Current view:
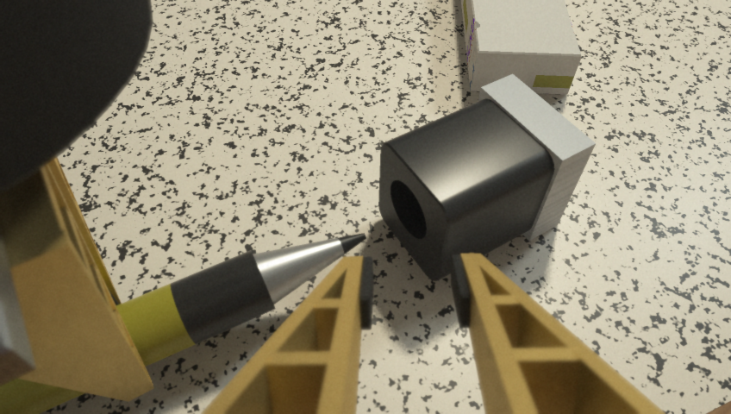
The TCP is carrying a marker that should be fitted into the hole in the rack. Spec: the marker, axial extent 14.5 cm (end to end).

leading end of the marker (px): [365, 235]
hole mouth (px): [407, 209]
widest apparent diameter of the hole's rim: 64 px
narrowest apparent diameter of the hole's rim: 25 px
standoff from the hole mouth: 16.1 mm
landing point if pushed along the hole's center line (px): [409, 214]
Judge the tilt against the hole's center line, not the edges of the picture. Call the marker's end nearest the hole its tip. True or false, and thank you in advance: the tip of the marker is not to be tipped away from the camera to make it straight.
False
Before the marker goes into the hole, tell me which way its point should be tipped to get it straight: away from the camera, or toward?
Away
